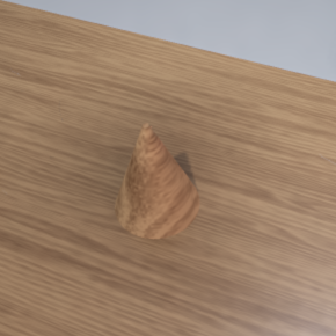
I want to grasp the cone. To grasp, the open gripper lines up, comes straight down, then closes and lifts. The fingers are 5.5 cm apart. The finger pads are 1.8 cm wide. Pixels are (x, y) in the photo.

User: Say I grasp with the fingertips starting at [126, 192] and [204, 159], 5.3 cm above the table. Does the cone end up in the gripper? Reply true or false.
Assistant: false
